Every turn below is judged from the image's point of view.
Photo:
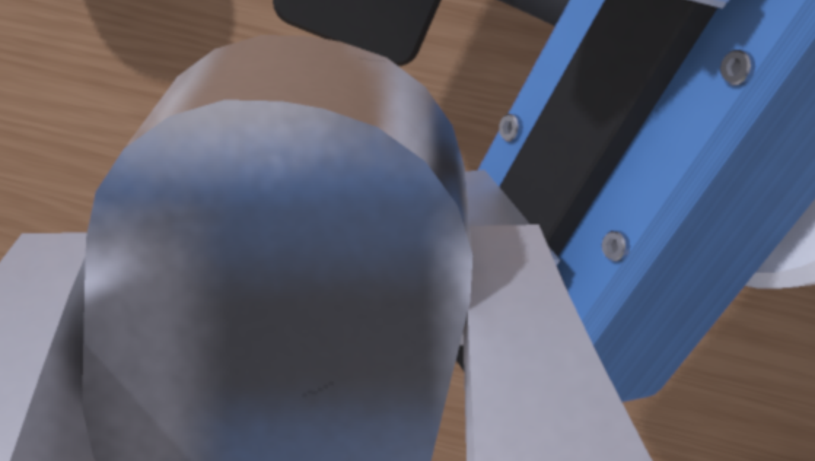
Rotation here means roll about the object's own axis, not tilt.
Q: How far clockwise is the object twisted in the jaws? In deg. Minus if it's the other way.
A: 12
